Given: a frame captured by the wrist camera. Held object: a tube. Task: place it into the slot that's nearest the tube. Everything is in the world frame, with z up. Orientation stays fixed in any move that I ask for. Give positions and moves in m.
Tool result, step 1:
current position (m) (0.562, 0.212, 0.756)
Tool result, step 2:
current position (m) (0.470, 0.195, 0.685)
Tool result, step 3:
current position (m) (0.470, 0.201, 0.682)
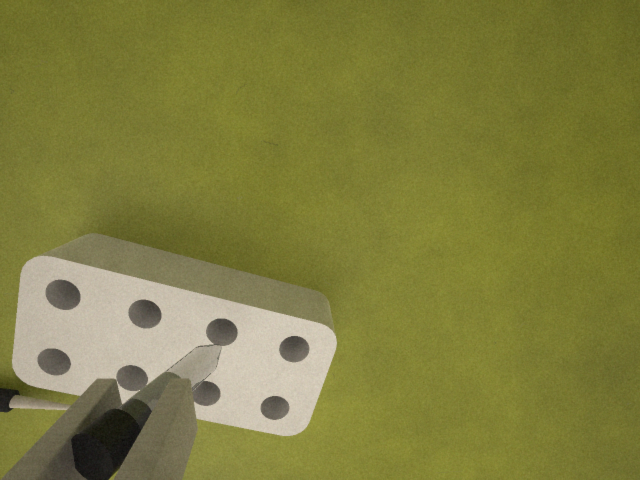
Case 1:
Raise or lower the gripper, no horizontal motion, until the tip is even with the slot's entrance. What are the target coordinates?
(0.470, 0.201, 0.672)
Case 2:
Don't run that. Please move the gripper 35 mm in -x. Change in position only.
(-0.035, 0.000, 0.000)
